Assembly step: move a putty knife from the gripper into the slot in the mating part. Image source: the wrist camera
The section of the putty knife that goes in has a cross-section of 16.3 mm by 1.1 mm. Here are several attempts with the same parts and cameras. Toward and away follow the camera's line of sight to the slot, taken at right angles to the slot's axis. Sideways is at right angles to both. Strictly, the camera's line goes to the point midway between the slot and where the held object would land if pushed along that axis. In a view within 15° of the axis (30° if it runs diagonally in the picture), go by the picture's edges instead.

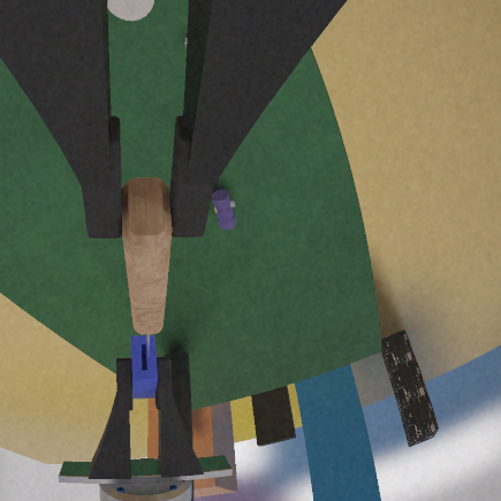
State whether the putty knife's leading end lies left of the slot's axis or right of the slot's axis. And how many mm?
2.0 mm right
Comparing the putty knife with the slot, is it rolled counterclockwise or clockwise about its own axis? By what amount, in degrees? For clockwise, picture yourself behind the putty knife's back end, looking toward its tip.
1° clockwise
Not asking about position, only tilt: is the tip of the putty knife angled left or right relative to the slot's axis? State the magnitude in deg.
1° right
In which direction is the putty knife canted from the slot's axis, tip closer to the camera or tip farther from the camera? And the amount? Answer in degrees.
10° farther
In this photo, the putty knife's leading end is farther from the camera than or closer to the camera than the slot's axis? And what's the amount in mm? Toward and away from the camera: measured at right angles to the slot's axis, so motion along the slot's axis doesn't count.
2.3 mm farther
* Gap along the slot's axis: 10.7 mm

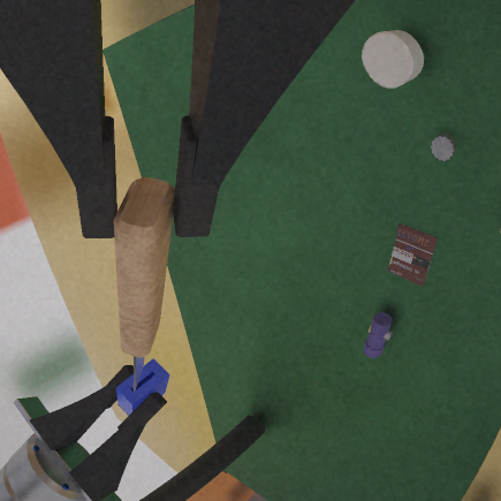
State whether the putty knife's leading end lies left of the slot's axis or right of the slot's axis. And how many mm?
2.9 mm left
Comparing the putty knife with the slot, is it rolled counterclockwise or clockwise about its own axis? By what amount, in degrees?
31° counterclockwise
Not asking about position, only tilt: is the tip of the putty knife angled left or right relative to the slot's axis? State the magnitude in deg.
0°
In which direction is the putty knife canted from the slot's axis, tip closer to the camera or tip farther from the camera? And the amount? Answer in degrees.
0°
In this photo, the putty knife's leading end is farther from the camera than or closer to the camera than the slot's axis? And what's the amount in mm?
3.4 mm closer
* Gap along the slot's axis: 11.5 mm

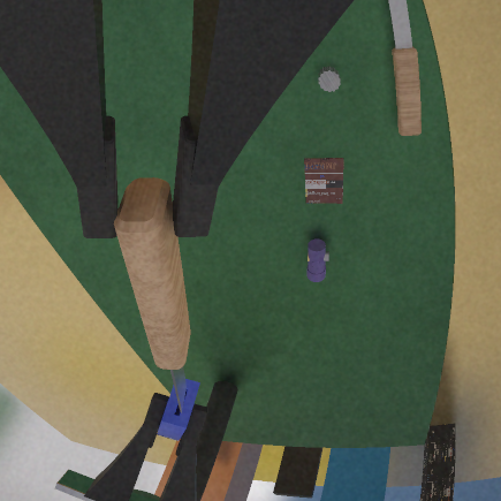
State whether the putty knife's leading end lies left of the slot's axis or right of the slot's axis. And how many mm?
0.9 mm right
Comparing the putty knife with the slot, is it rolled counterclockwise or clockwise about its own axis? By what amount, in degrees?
7° counterclockwise
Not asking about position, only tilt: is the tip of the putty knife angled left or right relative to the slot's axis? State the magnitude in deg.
12° right
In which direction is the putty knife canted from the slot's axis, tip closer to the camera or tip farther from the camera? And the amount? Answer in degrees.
0°
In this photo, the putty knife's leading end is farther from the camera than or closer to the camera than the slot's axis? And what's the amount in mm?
2.2 mm closer
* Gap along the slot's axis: 11.5 mm
